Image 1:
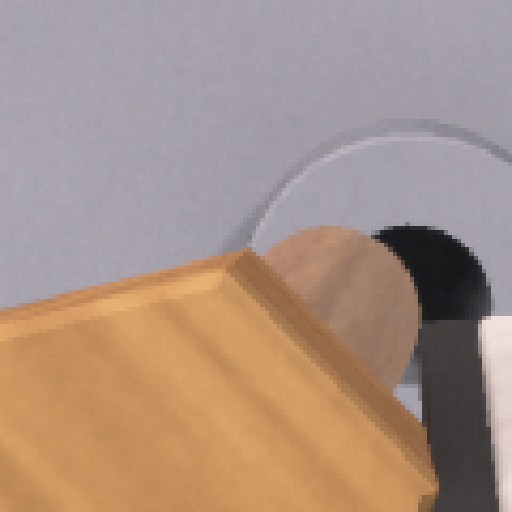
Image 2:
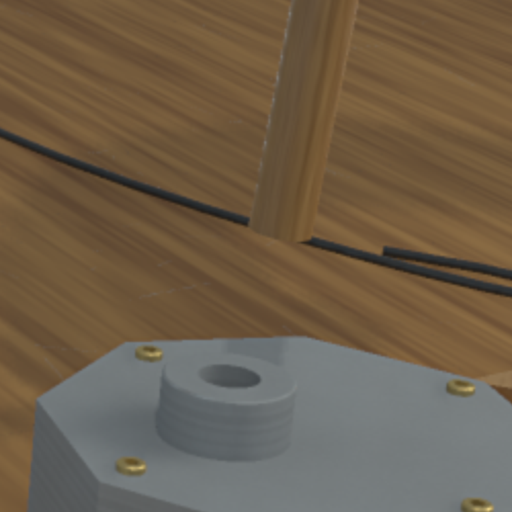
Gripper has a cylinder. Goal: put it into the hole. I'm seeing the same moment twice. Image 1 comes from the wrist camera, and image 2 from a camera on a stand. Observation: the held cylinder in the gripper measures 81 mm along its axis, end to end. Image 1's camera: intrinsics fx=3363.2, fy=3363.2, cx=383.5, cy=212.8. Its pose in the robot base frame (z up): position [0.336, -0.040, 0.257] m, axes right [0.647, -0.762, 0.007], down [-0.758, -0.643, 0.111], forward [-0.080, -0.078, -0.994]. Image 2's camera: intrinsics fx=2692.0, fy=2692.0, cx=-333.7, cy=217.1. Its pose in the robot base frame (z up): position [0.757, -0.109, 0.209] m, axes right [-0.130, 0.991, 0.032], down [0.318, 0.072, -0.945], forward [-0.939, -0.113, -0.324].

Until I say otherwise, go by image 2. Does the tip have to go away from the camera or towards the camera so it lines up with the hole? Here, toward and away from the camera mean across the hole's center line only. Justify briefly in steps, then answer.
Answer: Tip at (280,231), hole at (229,376)
Gap along the axis ≈ 26.8 mm
Pushed straight in, it lands at (263,376)
Its miss has a component of 3.4 px away from the camera
Scale that way ≈ 2.1 px/mm
Offset = 3.4 / 2.1 = 1.6 mm
Answer: Towards
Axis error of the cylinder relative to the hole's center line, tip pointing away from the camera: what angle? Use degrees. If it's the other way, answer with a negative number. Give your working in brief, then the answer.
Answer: Tip at (280,231)
30 mm back along its center line: (313,61)
If it were straight, that would be at (299,61)
The difference has a component of 1.3 px away from the camera
At about 1.53 px/mm, that's 1.3 / 1.53 = 0.8 mm
Its back end leans asin(0.8 / 30) = 2° that way, so its tip points towards the camera
Answer: -2
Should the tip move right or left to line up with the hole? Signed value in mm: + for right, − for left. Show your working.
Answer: Tip at (280,231), hole at (229,376)
Gap along the axis ≈ 26.8 mm
Pushed straight in, it lands at (263,376)
Its miss has a component of 34.3 px right
Scale that way ≈ 5.9 px/mm
Offset = 34.3 / 5.9 = 5.8 mm
Answer: -5.8
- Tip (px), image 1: (329,316)
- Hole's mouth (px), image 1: (410,305)
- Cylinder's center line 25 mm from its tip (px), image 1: (290,368)
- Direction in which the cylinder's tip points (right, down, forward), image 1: [0.07, -0.08, 0.99]
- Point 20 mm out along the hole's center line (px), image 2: (240,267)
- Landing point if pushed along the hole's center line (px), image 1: (333,259)
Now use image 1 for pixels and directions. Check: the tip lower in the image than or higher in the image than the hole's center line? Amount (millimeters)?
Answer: 3.1 mm higher
